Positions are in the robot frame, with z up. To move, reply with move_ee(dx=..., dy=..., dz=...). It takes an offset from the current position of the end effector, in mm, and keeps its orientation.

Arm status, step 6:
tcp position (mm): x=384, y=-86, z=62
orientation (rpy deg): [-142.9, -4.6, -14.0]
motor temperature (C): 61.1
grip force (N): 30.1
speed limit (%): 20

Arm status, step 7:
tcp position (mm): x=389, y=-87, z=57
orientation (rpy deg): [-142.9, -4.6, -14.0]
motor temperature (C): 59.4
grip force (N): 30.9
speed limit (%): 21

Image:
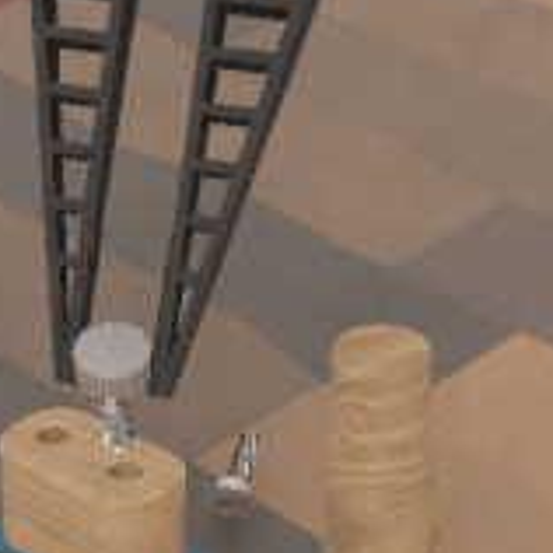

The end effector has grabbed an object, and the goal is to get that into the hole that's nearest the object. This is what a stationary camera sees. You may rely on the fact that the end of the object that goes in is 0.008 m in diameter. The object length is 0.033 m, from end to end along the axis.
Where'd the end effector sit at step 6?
x=384, y=-86, z=62

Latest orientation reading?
[-142.9, -4.6, -14.0]
